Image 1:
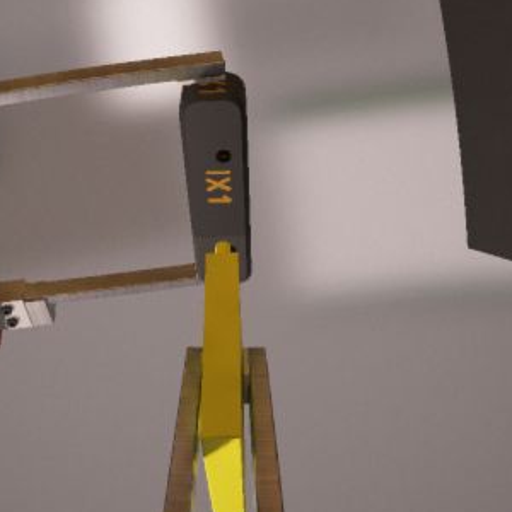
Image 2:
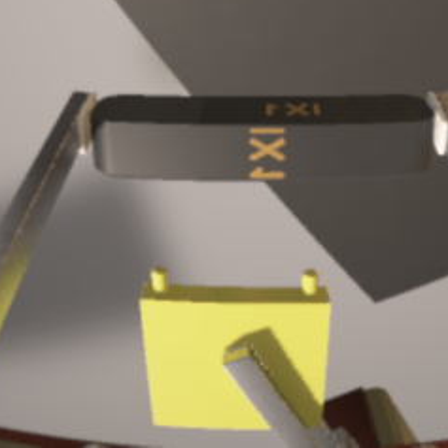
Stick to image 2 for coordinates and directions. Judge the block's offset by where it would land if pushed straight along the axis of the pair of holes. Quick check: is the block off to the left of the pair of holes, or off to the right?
It's off to the left.
